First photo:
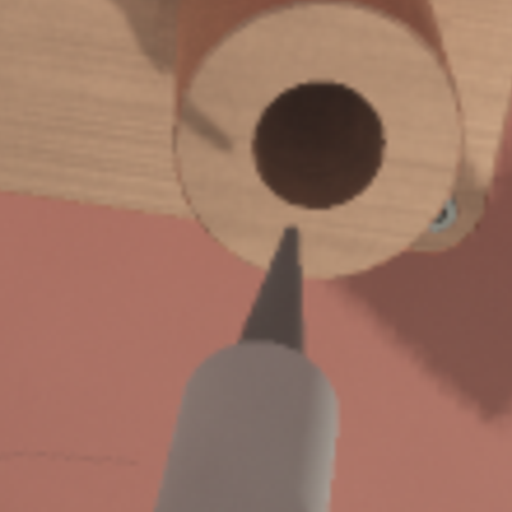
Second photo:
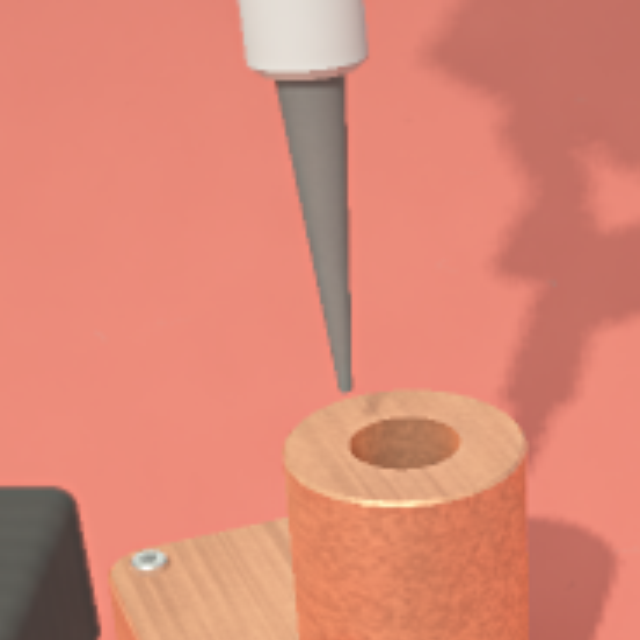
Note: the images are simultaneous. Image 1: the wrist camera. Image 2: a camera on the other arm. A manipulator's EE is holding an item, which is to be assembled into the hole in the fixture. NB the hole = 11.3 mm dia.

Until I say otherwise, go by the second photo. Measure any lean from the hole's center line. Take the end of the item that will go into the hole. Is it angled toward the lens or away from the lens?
Toward the lens

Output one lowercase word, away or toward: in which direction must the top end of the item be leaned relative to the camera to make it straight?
toward

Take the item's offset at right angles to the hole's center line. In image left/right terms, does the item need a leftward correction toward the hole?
No

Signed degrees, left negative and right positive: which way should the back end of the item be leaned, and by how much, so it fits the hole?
+3°
